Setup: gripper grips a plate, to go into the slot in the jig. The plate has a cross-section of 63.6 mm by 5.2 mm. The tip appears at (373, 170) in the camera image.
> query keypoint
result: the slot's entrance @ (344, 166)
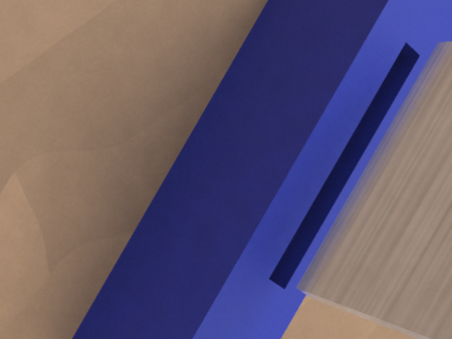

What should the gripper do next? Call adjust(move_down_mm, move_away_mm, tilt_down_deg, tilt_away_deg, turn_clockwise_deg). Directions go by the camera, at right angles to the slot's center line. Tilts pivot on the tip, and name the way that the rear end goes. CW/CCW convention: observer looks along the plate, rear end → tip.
adjust(0.1, -0.1, 0, 0, 0)
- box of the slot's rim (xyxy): [268, 42, 420, 289]
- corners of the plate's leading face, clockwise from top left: (437, 42), (450, 55), (310, 297), (295, 287)
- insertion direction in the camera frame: [-0.38, -0.22, 0.90]
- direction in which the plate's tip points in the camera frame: [-0.38, -0.22, 0.90]
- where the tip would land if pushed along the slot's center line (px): (345, 166)
